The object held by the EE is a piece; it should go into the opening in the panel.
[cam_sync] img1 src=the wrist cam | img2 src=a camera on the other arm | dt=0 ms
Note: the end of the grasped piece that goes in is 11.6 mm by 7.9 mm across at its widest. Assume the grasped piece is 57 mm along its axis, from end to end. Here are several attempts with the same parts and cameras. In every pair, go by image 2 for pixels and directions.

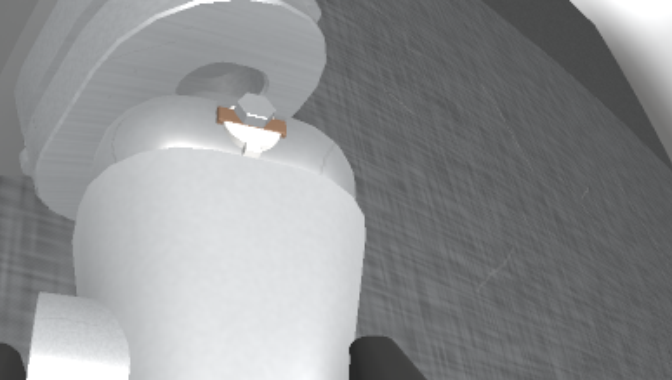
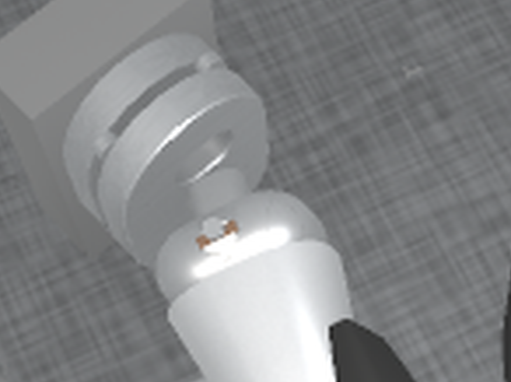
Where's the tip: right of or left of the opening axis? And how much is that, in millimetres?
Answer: Left, 2 mm
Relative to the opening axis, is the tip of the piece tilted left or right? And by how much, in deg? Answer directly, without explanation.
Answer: Right, 20.4 degrees
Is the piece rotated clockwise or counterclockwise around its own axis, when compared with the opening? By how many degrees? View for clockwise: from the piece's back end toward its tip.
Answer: Counterclockwise, 16.6 degrees
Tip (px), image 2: (212, 183)
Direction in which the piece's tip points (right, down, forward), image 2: [-0.37, -0.88, 0.29]
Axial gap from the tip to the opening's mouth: 5 mm

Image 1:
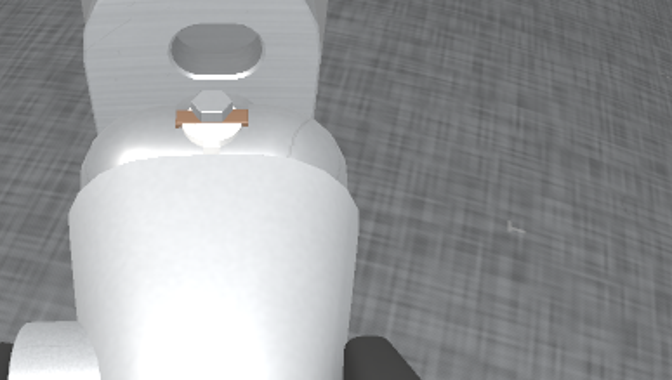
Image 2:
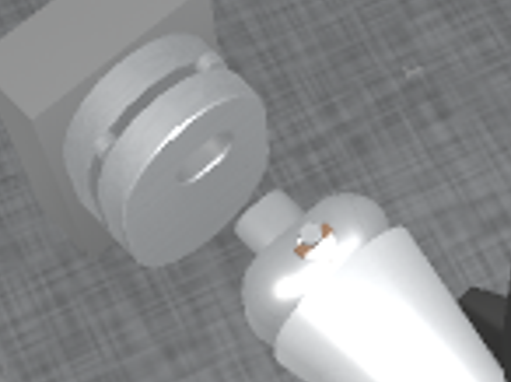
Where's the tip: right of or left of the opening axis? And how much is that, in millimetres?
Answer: 0 mm
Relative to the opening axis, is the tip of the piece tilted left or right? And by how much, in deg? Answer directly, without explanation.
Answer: 0.0 degrees
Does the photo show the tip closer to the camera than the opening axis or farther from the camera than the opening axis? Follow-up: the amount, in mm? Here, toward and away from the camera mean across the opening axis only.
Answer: 0 mm
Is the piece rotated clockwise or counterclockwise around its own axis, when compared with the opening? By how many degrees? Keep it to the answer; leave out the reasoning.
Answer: 0.0 degrees
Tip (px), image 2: (257, 211)
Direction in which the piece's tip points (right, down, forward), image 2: [-0.68, -0.70, 0.22]
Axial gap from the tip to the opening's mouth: 15 mm

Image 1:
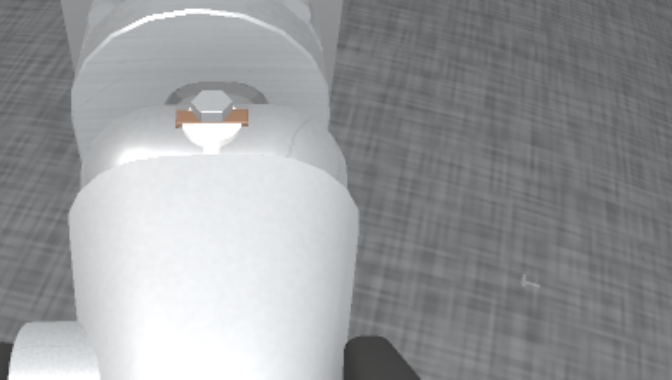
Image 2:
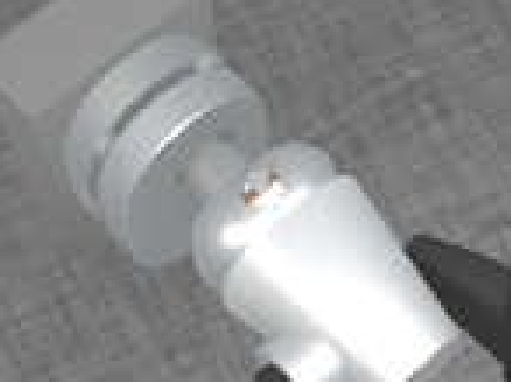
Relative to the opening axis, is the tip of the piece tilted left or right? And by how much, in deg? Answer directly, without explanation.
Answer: 0.0 degrees
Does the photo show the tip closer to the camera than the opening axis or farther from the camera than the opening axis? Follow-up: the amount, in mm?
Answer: 0 mm
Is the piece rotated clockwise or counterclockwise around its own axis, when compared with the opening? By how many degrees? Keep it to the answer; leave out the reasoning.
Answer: 0.0 degrees
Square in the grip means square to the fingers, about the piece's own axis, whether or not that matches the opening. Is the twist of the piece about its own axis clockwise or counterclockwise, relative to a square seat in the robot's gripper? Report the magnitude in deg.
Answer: 0.0 degrees
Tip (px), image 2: (208, 161)
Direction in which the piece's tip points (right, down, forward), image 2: [-0.68, -0.70, 0.22]
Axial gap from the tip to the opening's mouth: 1 mm

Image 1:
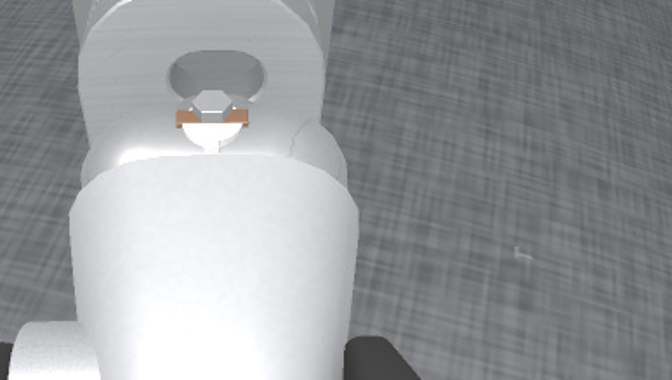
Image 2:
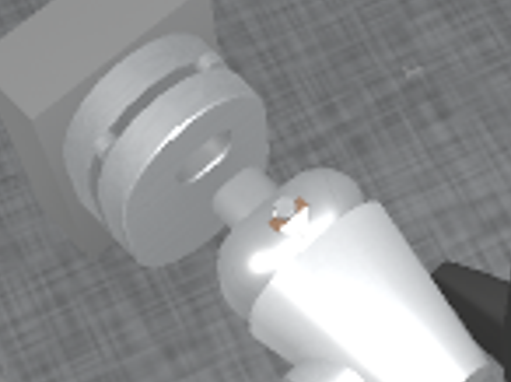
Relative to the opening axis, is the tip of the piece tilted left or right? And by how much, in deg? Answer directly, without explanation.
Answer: Right, 0.1 degrees
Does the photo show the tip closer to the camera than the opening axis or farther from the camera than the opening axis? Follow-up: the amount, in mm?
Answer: 0 mm
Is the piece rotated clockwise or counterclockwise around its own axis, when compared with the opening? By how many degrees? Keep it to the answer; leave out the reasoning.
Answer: 0.0 degrees
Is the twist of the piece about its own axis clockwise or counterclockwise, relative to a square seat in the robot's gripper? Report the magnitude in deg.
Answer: 0.0 degrees
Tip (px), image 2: (233, 186)
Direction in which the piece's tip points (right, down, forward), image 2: [-0.68, -0.70, 0.22]
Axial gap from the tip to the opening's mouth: 8 mm

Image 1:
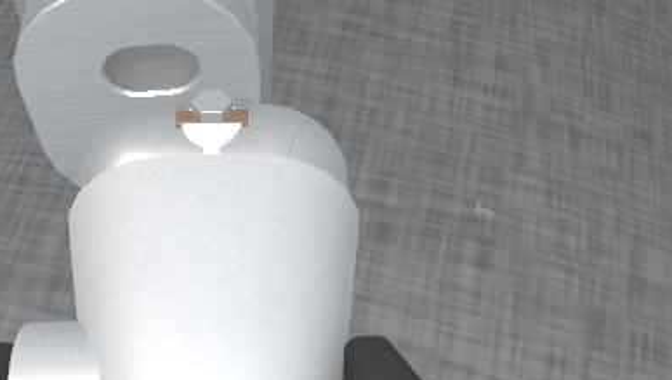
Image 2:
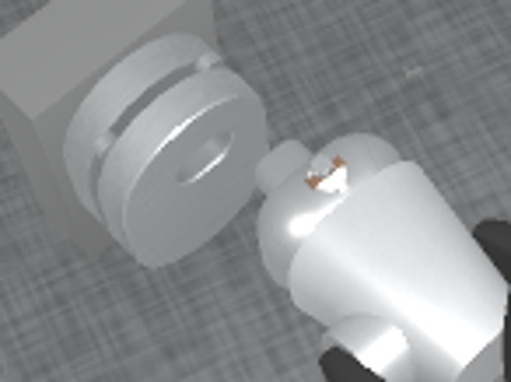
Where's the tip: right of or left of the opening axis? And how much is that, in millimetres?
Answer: Right, 9 mm
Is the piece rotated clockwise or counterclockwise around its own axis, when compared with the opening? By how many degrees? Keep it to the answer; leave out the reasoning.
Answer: Clockwise, 1.9 degrees
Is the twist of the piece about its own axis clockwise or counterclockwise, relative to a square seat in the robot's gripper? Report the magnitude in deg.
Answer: 0.0 degrees
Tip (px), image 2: (275, 161)
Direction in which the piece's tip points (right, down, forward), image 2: [-0.67, -0.65, 0.36]
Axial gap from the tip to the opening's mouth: 9 mm

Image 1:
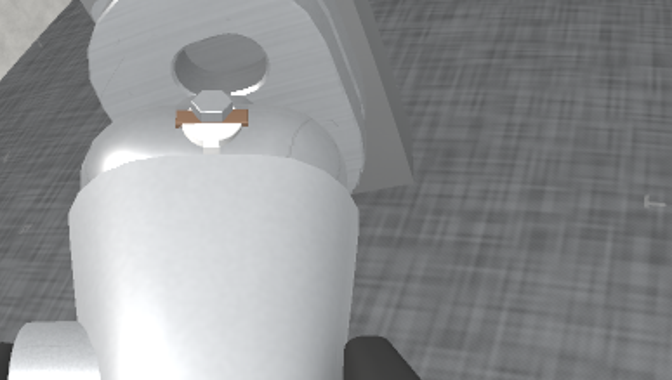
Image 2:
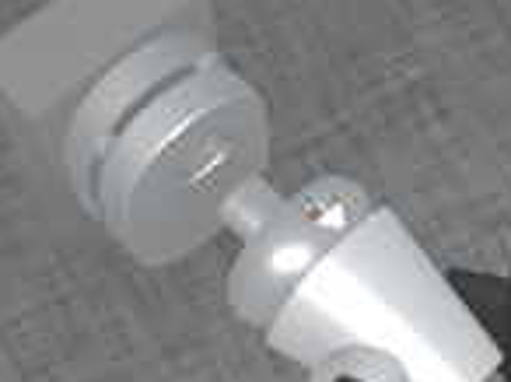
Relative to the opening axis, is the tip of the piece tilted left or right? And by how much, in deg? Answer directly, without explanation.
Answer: Left, 3.7 degrees
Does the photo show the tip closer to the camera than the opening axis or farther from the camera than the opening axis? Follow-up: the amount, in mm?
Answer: Farther, 2 mm
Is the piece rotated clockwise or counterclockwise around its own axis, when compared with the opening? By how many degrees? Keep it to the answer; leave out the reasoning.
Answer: Clockwise, 23.6 degrees
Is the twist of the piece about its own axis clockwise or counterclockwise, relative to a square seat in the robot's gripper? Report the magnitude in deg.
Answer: 0.0 degrees
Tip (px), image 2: (236, 194)
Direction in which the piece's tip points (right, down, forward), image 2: [-0.74, -0.66, 0.09]
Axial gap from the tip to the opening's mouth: 9 mm
